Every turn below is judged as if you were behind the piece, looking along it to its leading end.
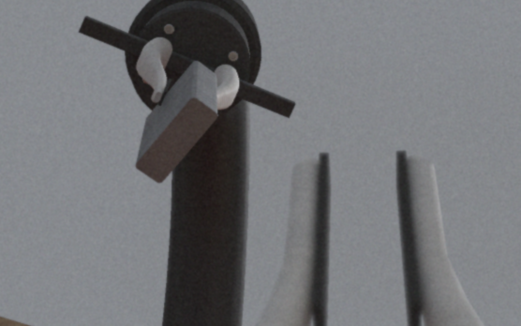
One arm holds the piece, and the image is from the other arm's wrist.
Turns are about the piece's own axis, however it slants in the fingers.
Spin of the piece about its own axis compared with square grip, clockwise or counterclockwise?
counterclockwise
